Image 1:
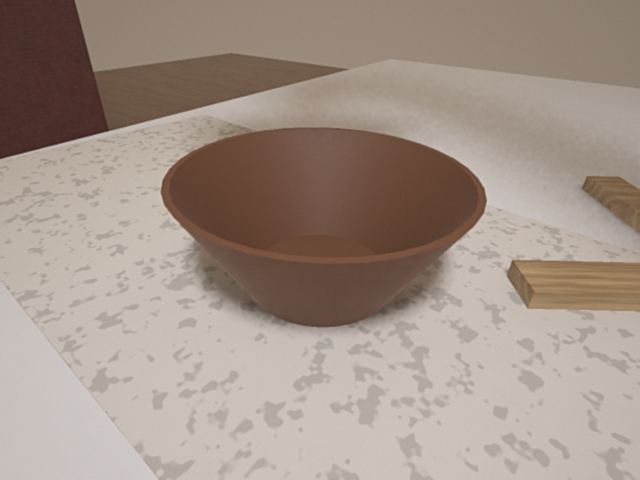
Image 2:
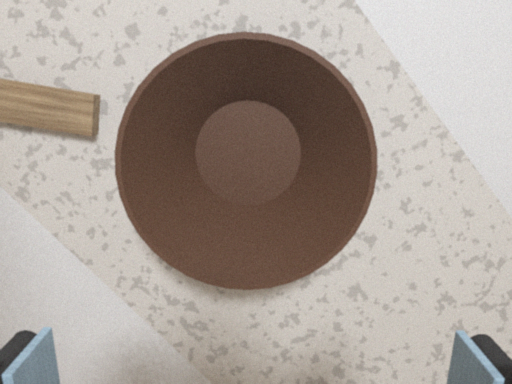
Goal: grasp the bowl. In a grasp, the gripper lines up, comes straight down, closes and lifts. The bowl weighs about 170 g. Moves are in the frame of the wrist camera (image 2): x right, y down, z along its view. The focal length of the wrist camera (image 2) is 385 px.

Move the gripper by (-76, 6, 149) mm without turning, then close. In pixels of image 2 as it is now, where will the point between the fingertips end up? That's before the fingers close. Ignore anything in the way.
(141, 271)

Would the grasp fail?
Yes

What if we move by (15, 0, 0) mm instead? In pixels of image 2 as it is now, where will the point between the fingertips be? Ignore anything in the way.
(307, 361)

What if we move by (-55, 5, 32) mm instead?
(102, 336)
